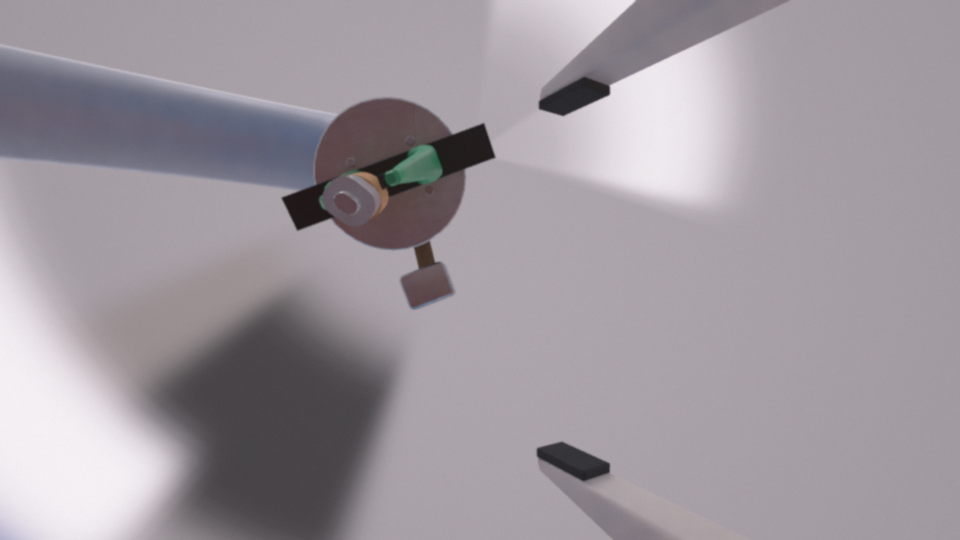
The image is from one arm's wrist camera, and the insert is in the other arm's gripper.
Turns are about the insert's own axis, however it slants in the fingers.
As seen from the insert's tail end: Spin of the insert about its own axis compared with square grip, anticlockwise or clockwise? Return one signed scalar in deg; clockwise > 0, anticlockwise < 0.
+31
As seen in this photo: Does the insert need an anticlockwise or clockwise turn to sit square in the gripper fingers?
clockwise
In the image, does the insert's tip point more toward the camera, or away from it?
toward
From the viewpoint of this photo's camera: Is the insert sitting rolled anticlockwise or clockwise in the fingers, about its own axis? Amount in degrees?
anticlockwise, 31°
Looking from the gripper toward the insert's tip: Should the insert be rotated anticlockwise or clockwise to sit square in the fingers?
anticlockwise
